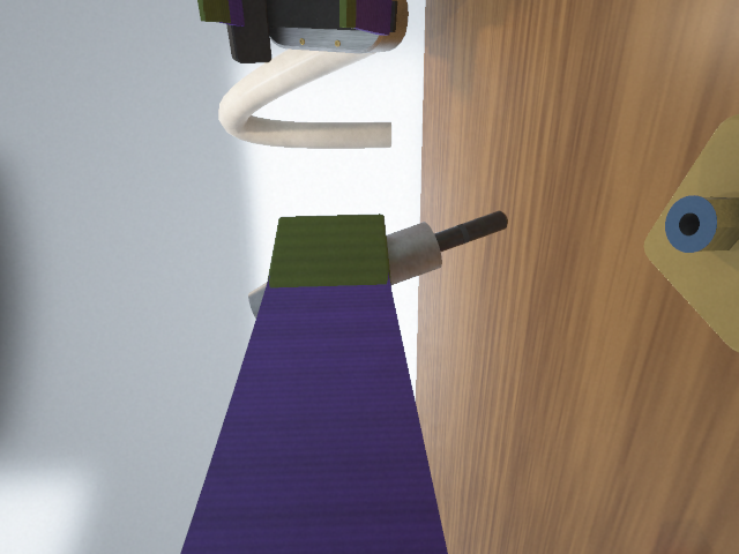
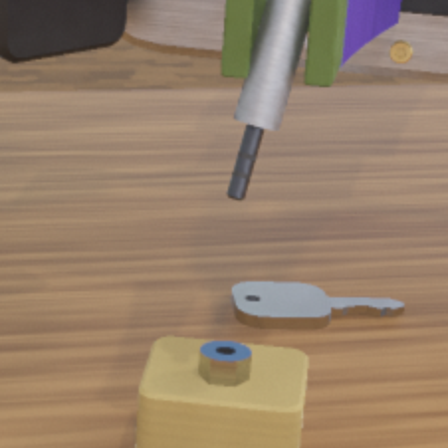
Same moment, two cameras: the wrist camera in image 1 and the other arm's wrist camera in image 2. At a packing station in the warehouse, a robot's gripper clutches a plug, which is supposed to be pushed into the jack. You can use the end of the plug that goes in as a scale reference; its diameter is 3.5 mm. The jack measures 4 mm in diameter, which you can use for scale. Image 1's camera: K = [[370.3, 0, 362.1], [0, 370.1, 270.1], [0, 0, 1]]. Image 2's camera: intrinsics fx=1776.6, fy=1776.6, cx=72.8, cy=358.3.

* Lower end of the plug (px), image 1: (504, 219)
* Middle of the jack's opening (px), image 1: (689, 224)
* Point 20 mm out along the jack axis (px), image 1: (576, 229)
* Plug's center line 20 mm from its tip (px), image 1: (399, 256)
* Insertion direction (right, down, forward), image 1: [1.00, -0.04, 0.02]
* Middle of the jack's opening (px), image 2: (225, 350)
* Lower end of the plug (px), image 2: (234, 199)
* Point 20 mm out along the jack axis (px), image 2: (233, 253)
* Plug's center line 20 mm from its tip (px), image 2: (265, 92)
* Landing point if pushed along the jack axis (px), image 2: (222, 357)
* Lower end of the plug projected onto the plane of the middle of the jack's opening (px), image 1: (678, 211)
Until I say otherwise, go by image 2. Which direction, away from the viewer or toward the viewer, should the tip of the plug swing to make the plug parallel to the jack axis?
Away
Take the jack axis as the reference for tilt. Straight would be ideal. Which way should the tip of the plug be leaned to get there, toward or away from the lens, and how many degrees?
Away from the lens, 13°
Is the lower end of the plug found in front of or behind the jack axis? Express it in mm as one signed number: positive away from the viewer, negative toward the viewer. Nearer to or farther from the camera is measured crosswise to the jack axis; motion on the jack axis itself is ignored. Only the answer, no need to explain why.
-3.2
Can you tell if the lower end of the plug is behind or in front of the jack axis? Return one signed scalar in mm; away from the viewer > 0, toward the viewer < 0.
-3.2
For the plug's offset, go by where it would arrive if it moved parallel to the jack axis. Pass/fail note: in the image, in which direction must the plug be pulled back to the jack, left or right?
Right
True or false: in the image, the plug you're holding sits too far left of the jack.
True
